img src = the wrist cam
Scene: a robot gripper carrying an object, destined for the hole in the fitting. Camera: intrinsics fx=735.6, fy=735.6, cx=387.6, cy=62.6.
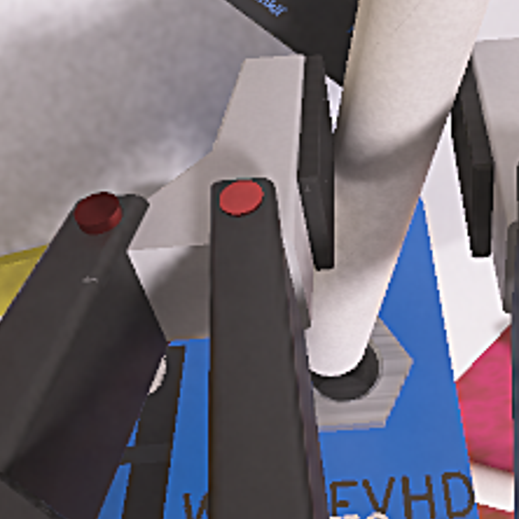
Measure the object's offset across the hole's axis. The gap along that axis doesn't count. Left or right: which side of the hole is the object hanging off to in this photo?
left
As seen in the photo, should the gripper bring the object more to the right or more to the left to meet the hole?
It should bring it more to the right.
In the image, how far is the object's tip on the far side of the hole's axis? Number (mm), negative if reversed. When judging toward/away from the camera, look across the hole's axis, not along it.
1.4
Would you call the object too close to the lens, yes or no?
No
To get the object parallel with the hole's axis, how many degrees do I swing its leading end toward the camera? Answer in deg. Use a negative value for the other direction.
8
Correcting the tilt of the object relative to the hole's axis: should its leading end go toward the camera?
yes
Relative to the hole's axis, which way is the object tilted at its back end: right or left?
right
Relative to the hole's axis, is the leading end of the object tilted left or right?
left
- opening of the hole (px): (343, 364)
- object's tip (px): (330, 339)
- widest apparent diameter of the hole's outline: 71 px
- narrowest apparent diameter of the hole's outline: 66 px
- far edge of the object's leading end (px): (331, 306)
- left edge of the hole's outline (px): (308, 365)
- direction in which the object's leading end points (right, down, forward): [-0.17, 0.69, 0.70]
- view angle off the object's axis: 24°
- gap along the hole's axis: 7.1 mm
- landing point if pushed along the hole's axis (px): (330, 358)
